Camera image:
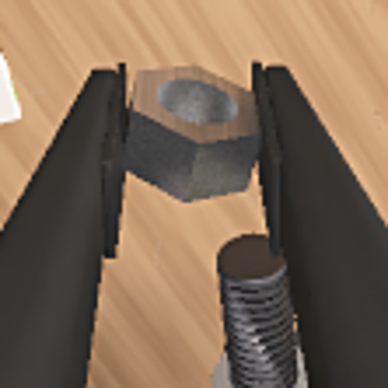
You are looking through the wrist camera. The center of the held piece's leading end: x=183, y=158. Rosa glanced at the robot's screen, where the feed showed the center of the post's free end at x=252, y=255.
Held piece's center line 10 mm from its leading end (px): x=197, y=102
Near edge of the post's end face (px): x=256, y=281
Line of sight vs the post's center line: 50 deg
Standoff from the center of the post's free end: 19.8 mm
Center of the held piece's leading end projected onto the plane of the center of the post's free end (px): x=196, y=265

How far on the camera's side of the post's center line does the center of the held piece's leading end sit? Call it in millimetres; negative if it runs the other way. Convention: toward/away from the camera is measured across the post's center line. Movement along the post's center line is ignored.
1.0

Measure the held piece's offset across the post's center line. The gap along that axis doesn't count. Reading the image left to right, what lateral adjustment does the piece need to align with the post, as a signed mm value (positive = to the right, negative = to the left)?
+9.1 mm

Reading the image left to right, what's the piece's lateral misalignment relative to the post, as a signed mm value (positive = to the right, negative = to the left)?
-9.1 mm

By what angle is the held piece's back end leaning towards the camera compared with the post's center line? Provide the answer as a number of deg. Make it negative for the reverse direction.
1

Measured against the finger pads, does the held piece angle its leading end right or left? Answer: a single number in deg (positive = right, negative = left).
-13

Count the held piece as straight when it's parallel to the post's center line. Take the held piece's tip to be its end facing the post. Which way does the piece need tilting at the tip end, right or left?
Right

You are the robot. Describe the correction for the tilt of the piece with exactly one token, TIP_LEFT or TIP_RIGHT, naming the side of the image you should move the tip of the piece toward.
TIP_RIGHT
